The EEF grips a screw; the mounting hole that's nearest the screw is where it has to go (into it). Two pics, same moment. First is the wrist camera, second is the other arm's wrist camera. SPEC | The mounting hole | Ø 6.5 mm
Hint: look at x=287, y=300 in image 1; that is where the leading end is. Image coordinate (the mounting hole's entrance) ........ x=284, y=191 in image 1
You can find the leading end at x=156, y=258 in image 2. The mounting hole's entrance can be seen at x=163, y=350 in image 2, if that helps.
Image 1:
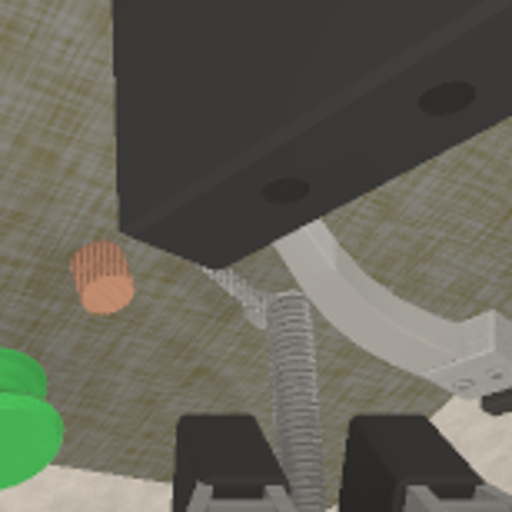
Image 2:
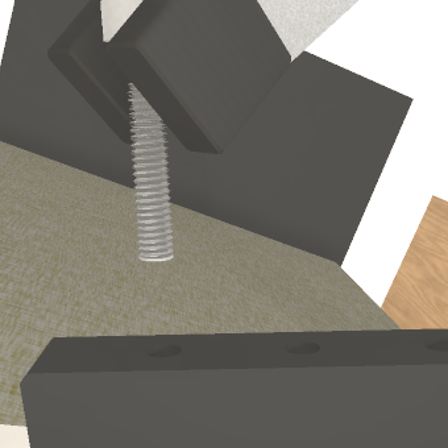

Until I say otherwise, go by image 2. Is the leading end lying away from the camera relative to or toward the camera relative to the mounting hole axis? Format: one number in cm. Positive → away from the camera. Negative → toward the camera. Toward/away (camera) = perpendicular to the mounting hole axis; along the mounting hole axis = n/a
+0.09
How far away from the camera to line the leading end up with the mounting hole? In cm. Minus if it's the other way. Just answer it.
-0.09
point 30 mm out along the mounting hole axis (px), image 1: x=300, y=400
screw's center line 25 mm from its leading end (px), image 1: x=301, y=484
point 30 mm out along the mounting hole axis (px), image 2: x=150, y=174
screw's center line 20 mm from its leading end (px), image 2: x=148, y=131
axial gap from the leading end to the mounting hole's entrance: 1.63 cm
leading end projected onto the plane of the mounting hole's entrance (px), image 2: x=163, y=348
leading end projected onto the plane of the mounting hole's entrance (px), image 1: x=279, y=189
